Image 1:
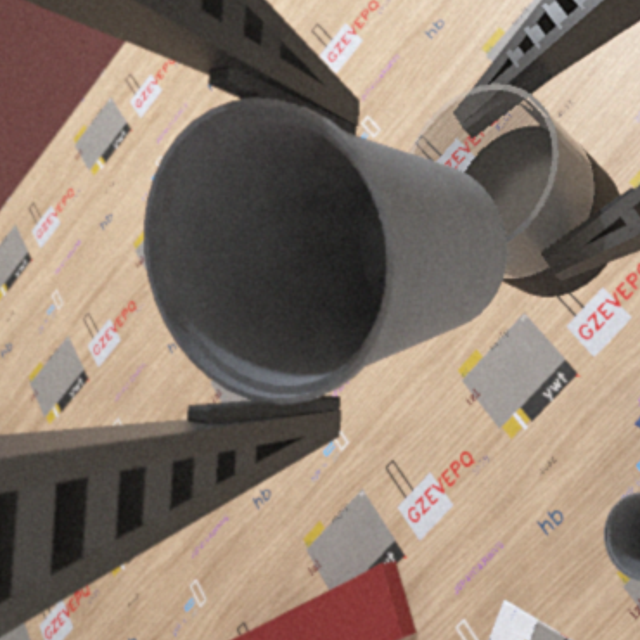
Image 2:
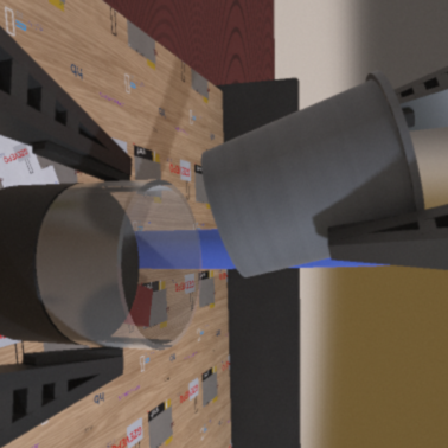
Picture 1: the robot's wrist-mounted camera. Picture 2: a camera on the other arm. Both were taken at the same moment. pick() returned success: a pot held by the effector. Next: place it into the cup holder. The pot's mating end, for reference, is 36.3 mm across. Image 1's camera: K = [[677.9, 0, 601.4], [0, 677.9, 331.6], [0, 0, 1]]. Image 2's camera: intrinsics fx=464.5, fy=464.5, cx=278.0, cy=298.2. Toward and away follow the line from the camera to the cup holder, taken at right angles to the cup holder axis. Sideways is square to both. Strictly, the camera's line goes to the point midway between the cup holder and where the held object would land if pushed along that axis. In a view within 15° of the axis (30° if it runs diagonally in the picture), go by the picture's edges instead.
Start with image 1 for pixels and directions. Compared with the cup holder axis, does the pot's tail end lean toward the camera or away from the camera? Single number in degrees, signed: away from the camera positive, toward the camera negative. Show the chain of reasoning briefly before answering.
Leading end at (430,248)
30 mm back along its center line: (341,252)
If it were straight, that would be at (327,199)
The difference has a component of 30.7 px toward the camera
At about 4.17 px/mm, that's 30.7 / 4.17 = 7.4 mm
Its tail end leans asin(7.4 / 30) = 14° that way, so its leading end points away from the camera
Answer: -14
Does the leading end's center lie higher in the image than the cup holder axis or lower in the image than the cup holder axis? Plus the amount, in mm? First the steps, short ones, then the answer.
Leading end at (430,248), cup holder at (476,168)
Gap along the axis ≈ 9.6 mm
Pushed straight in, it lands at (456,260)
Its miss has a component of 89.3 px down in the image
Scale that way ≈ 4.31 px/mm
Offset = 89.3 / 4.31 = 20.7 mm
Answer: lower, 20.7 mm
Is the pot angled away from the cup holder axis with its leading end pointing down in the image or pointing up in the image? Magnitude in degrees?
up, 13 degrees
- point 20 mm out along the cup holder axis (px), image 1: (423,130)
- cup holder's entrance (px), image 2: (166,265)
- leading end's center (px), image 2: (227,215)
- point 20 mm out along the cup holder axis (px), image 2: (241,266)
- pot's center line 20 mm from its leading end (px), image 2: (295,193)
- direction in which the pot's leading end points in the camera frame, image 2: [-0.95, 0.28, 0.13]
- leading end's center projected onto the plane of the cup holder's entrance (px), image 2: (196,216)
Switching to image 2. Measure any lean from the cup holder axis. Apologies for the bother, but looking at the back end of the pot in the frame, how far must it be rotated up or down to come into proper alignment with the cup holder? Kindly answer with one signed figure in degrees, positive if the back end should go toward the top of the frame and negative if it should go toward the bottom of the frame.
-17°
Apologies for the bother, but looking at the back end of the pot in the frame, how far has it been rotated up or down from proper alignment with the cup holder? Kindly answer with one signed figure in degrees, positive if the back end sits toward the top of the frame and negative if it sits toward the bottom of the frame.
+17°
